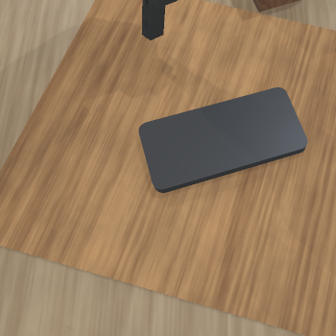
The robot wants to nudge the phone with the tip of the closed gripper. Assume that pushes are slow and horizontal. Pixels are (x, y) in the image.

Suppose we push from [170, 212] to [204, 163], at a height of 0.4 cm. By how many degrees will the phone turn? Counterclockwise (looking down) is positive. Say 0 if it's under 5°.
-13
